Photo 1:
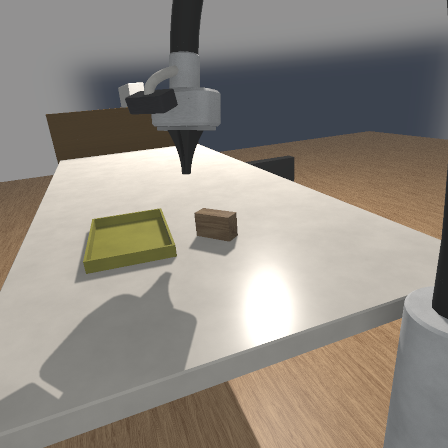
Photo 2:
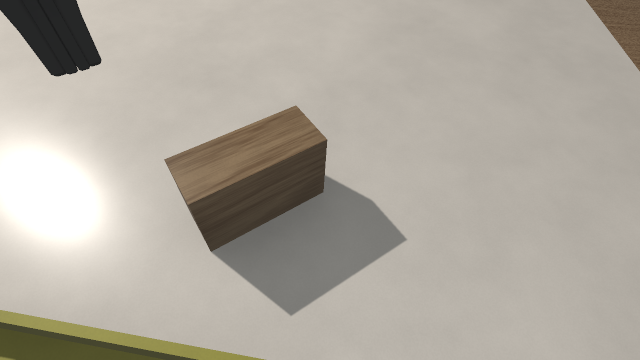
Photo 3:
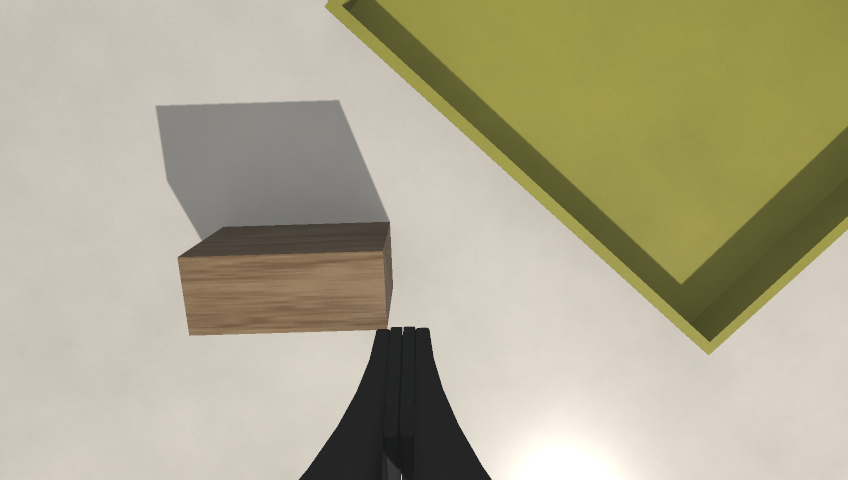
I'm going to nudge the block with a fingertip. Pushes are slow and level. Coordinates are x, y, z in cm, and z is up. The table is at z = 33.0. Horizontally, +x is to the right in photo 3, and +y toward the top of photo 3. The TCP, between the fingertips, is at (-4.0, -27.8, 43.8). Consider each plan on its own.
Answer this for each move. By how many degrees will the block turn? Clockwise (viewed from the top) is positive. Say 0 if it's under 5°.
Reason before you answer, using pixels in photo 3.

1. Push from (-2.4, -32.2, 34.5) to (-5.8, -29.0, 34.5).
Center of mass: (298, 273)
Path: (453, 345) to (363, 267)
Looking along the push, its line passes 1.7 cm right of the center of mass.
Pushing on the right turns it counterclockwise.
Answer: -23

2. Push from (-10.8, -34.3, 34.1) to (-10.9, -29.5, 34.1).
Center of mass: (298, 273)
Path: (247, 389) to (233, 276)
Looking along the push, its line passes 2.7 cm left of the center of mass.
Pushing on the left turns it clockwise.
Answer: 19

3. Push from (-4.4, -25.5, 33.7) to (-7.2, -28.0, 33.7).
Center of mass: (298, 273)
Path: (400, 170) to (329, 237)
Looking along the push, its line passes 0.1 cm right of the center of mass.
The fingertip meets that side 49° from head-on, so it slides along it, and the force ends up left of the center of mass.
That turns it clockwise.
Answer: 23

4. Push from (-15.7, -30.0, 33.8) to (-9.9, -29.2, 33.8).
Center of mass: (298, 273)
Path: (116, 285) to (261, 267)
The line of the push goes through the center of mass.
That leaves almost no lever to turn it.
Answer: 0

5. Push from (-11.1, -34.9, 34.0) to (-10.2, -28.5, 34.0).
Center of mass: (298, 273)
Path: (241, 399) to (249, 252)
Looking along the push, its line passes 2.1 cm left of the center of mass.
Pushing on the left turns it clockwise.
Answer: 31

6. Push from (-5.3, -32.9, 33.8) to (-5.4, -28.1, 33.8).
Center of mass: (298, 273)
Path: (381, 353) to (374, 239)
Looking along the push, its line passes 2.8 cm right of the center of mass.
Pushing on the right turns it counterclockwise.
Answer: -35

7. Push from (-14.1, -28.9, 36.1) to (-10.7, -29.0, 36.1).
Center of mass: (298, 273)
Path: (120, 277) to (219, 280)
The line of the push goes through the center of mass.
That leaves almost no lever to turn it.
Answer: 0

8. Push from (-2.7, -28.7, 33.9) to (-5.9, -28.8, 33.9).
Center of mass: (298, 273)
Path: (446, 254) to (362, 257)
Looking along the push, its line passes 0.2 cm right of the center of mass.
That leaves almost no lever to turn it.
Answer: 0
